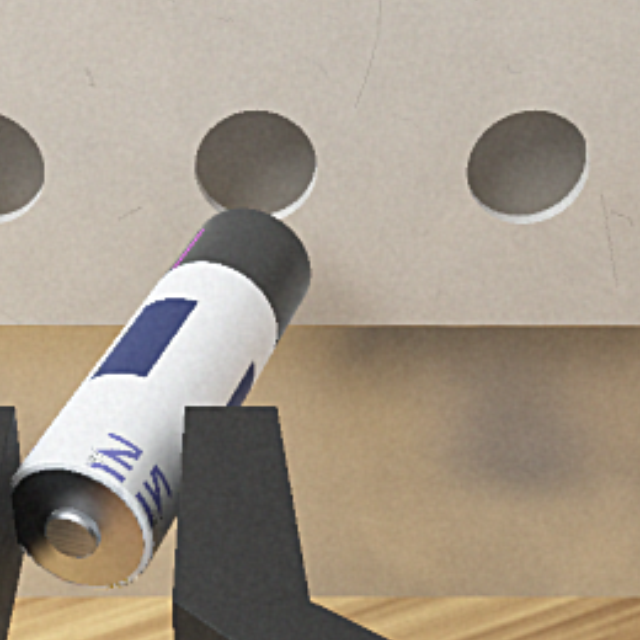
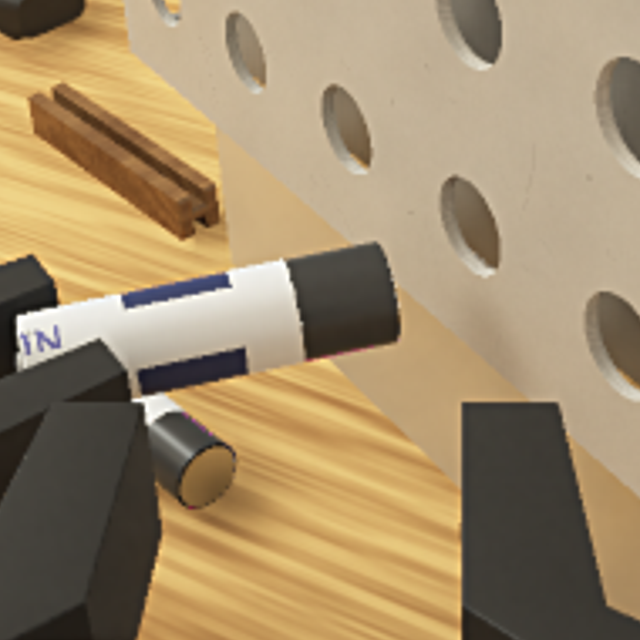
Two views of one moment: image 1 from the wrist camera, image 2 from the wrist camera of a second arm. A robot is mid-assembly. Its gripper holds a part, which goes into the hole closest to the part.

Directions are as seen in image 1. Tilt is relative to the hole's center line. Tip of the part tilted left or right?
Right
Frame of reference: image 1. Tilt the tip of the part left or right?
Left
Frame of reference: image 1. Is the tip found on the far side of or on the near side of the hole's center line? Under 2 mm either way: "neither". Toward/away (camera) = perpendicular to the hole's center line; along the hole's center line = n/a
Far side
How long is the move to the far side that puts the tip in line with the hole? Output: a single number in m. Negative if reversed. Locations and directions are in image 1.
-0.0058
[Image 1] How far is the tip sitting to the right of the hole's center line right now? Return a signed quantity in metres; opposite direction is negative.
-0.0005
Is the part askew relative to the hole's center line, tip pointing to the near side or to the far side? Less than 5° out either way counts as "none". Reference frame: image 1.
none
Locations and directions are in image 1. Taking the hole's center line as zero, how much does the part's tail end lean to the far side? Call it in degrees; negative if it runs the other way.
+1
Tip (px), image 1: x=252, y=263
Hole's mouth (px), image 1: x=255, y=168
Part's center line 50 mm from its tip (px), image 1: x=75, y=528
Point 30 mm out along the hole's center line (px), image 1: x=257, y=289
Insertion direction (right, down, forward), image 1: [0.00, -0.56, 0.83]
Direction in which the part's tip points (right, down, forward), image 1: [0.31, -0.55, 0.78]
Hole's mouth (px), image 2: x=469, y=226
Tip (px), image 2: x=388, y=291
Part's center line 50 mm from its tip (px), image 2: x=27, y=368
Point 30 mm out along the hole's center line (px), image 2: x=280, y=302
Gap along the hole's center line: 0.0133 m
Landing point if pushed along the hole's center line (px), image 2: x=467, y=259
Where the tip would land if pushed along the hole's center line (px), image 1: x=251, y=212
